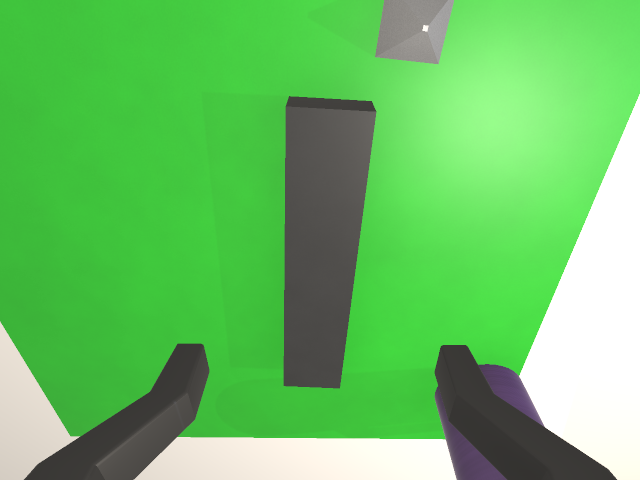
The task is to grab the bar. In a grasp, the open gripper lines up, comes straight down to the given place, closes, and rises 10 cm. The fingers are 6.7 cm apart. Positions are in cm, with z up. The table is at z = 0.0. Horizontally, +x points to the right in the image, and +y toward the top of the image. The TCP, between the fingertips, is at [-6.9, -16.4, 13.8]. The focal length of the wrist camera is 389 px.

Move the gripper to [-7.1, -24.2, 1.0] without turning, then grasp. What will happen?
It's held firmly, and lifts cleanly.

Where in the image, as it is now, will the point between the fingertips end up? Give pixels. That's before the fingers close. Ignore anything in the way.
[319, 285]

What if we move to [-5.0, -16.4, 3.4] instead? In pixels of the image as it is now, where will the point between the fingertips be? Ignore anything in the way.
[359, 198]

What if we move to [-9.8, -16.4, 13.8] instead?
[221, 358]

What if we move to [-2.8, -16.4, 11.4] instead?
[443, 304]

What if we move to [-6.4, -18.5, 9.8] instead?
[334, 315]

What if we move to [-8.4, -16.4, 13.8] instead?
[270, 358]

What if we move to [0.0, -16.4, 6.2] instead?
[475, 227]

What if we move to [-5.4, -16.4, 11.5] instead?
[367, 306]

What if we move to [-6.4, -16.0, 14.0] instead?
[340, 354]
